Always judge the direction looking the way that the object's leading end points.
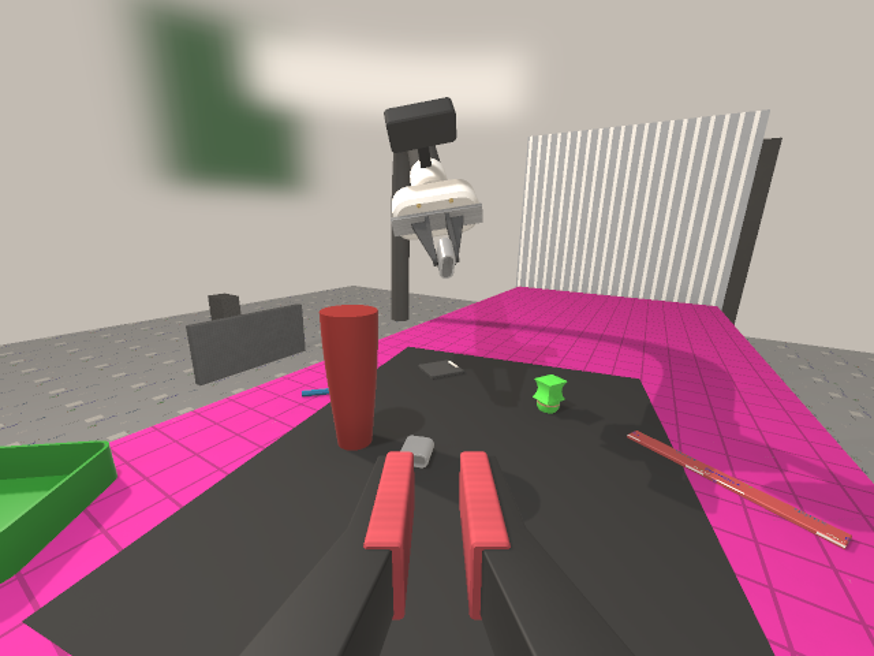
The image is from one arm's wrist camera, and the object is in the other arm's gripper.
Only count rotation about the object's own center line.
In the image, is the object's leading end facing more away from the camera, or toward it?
toward
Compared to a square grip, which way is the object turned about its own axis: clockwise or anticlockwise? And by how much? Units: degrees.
12 degrees anticlockwise
